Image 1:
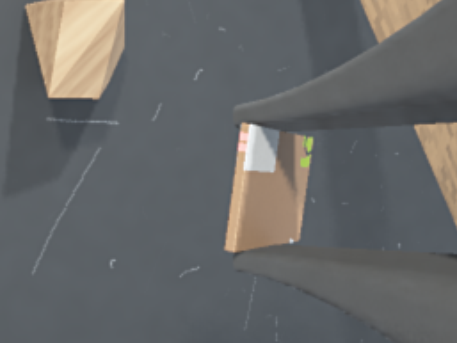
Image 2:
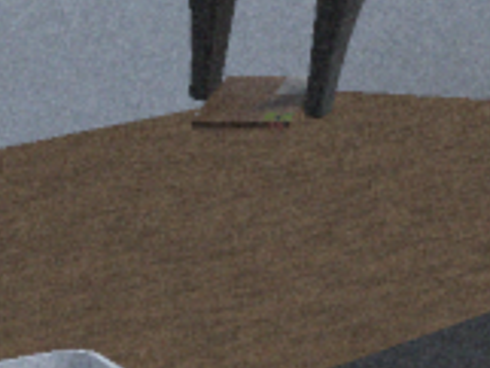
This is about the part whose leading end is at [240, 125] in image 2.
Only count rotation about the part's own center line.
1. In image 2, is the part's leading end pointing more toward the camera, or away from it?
Toward
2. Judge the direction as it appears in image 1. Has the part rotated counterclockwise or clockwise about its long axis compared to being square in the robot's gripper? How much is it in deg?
Clockwise, 8.4°
